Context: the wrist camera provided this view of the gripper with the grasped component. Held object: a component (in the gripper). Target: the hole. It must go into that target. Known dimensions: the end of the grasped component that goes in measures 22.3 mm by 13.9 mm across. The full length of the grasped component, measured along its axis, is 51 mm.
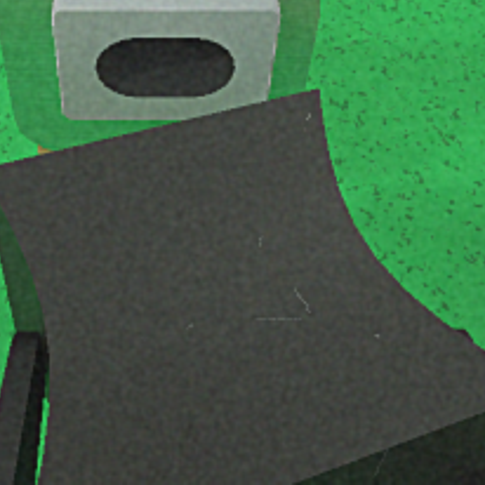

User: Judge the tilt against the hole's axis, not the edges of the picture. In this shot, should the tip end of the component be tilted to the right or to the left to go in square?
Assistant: It should be tilted to the right.
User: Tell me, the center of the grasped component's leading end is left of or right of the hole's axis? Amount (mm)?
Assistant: Left, 3.4 mm
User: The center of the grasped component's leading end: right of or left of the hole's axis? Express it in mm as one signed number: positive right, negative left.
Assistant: -3.4
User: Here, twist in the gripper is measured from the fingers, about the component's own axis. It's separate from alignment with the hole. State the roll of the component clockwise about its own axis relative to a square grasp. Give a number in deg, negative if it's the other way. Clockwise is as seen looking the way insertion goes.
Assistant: -1.6
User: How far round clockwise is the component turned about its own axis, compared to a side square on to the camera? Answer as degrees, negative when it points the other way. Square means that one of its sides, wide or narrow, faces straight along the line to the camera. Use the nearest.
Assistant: 11.0
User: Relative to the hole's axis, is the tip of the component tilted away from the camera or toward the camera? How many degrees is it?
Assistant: Away, 11.6°
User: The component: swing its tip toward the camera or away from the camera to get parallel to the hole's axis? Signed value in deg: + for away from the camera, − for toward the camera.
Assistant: -11.6
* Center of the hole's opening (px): (165, 68)
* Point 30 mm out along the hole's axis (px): (167, 241)
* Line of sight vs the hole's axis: 48.9°
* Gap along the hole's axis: 17.8 mm
